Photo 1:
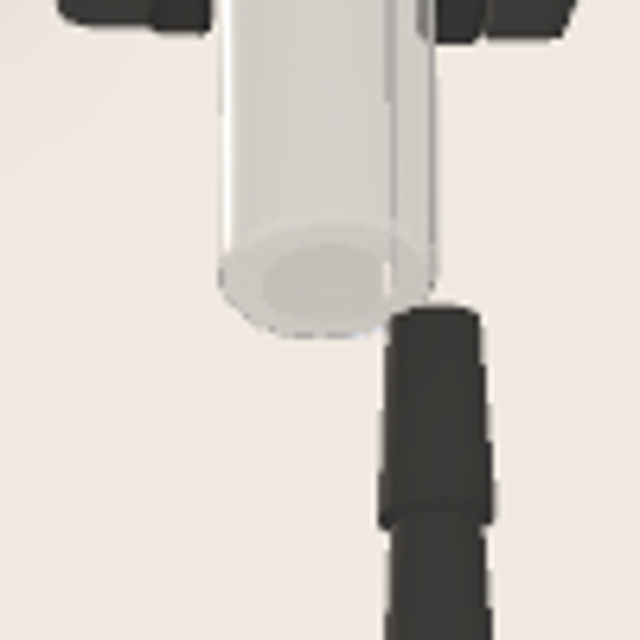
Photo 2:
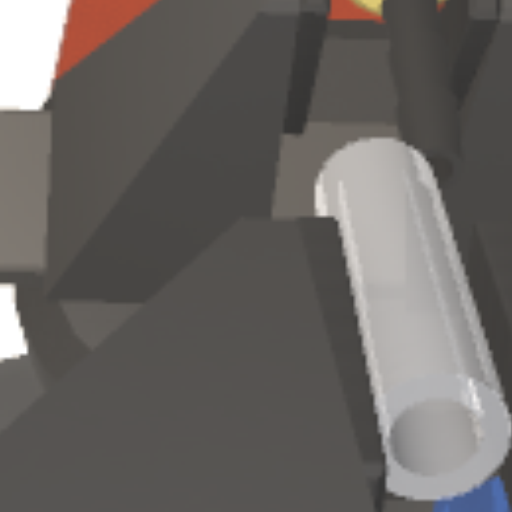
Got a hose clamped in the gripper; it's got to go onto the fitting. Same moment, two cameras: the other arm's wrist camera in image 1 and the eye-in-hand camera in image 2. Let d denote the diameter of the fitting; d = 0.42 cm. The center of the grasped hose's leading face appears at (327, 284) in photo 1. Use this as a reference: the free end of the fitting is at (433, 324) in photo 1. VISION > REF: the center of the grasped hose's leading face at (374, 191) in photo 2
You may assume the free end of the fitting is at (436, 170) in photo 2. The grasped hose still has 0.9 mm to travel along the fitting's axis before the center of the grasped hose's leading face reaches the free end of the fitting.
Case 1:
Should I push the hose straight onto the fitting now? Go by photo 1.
No. Swing the hose's rear end 9° towards the camera, pivoting on its leading end. Move the hose 3.7 mm right and 1.7 mm away from the camera. Then slide it straight on.
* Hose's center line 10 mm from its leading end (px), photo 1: (327, 18)
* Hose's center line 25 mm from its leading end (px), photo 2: (427, 408)
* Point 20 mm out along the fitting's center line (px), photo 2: (469, 376)
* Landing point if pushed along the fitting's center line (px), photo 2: (373, 184)
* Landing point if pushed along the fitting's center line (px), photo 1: (328, 309)
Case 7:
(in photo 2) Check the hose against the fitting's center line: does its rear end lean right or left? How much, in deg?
Right, 4°
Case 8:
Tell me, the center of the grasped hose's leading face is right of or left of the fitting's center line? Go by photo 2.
Left
